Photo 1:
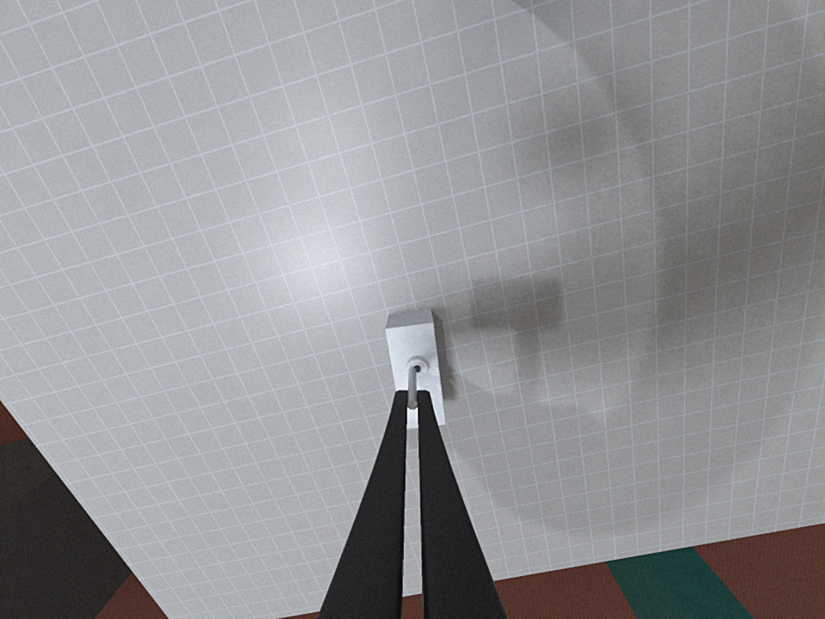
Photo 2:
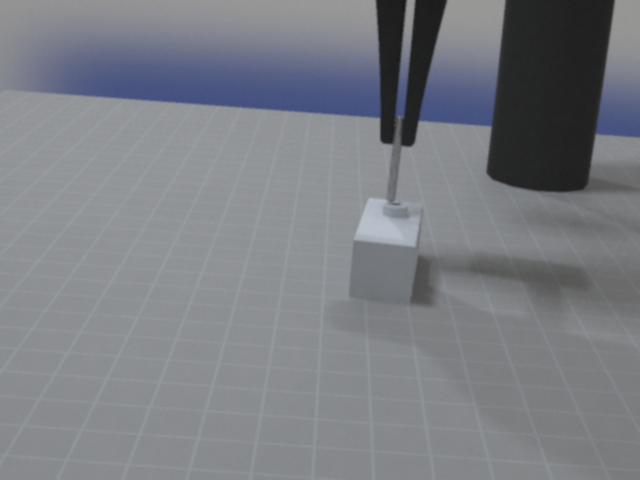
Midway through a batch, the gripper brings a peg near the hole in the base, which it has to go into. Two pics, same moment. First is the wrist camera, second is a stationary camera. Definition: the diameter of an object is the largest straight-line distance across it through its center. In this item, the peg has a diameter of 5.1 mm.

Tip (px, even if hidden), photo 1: (412, 370)
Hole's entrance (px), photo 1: (417, 369)
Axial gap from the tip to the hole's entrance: 1.1 mm
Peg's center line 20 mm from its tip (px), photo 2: (394, 165)

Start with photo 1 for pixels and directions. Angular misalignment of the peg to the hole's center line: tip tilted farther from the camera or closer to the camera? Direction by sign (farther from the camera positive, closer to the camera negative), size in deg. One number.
6.7

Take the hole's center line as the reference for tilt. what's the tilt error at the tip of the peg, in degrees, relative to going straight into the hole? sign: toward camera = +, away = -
-6.7°
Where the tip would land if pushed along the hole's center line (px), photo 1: (412, 369)
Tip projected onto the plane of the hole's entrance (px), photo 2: (390, 203)
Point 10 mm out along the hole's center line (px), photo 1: (417, 376)
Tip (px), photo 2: (390, 201)
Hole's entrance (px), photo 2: (395, 204)
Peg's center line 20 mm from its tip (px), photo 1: (412, 383)
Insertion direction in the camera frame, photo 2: [-0.07, 0.95, 0.32]
